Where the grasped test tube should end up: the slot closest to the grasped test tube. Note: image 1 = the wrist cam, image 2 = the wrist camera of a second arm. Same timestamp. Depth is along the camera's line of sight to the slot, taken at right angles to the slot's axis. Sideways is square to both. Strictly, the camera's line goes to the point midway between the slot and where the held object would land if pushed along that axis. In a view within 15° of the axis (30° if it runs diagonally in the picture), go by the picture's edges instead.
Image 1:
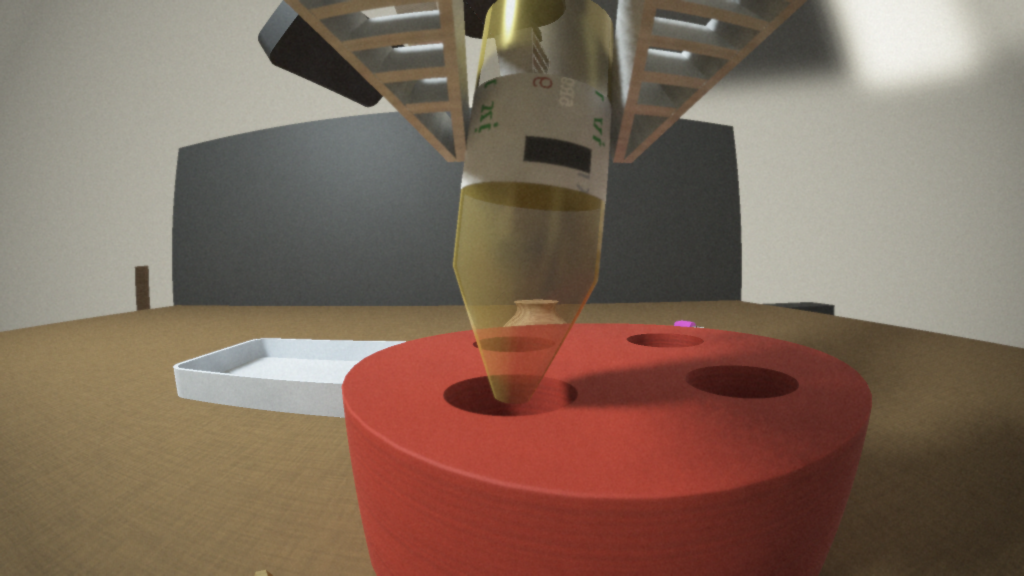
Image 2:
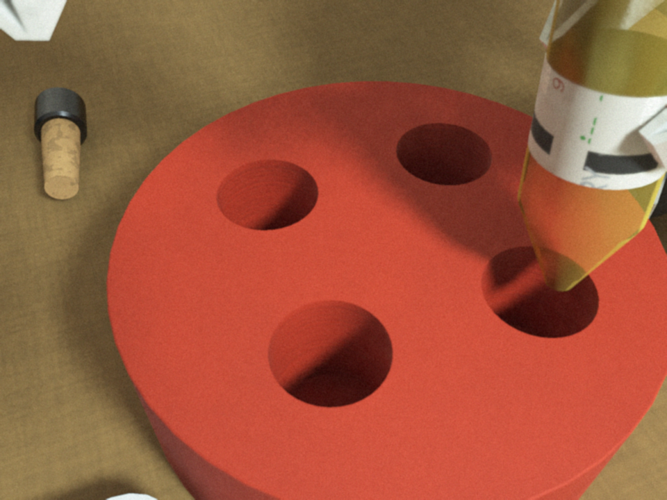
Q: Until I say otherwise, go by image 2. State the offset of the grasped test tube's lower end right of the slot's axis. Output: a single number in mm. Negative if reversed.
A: 3.0
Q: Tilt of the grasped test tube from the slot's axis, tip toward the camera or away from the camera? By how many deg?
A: Toward, 4.1 deg
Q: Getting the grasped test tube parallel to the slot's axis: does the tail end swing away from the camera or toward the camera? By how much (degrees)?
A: Toward, 4.1 deg
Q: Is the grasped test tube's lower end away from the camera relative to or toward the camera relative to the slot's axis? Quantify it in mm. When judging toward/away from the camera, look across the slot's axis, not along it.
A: Away, 3.9 mm
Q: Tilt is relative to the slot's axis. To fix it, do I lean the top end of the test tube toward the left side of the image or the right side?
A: Right side
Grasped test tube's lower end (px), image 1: (512, 398)
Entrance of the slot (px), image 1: (510, 392)
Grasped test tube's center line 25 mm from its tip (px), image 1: (527, 255)
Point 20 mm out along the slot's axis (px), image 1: (509, 285)
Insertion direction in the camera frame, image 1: [0.01, 1.00, 0.05]
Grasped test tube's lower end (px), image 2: (558, 281)
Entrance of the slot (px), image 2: (539, 289)
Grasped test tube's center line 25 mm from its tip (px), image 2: (584, 191)
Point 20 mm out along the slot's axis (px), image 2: (564, 227)
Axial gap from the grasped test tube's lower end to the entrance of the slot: 0.5 mm
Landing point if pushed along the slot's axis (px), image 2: (558, 282)
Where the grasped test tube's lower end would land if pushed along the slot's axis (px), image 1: (512, 400)
